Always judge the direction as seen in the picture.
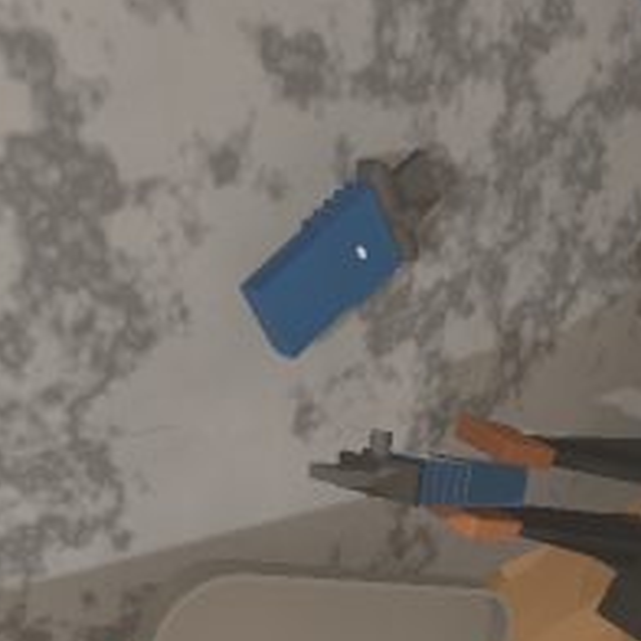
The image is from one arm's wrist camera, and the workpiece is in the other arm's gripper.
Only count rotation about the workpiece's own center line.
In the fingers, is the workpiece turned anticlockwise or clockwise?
anticlockwise
